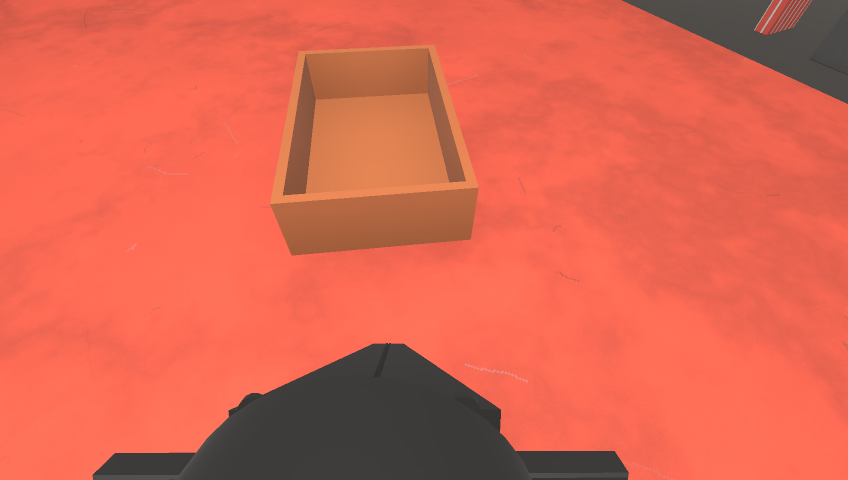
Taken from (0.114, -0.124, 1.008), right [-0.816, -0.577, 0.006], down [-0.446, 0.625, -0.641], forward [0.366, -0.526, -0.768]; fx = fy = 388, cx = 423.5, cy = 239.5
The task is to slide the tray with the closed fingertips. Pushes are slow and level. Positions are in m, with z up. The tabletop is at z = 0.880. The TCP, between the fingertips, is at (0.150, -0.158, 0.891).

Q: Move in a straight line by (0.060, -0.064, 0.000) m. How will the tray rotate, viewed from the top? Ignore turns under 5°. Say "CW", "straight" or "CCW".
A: straight

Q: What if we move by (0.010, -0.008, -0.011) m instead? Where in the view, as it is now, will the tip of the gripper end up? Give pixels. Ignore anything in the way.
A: (381, 338)
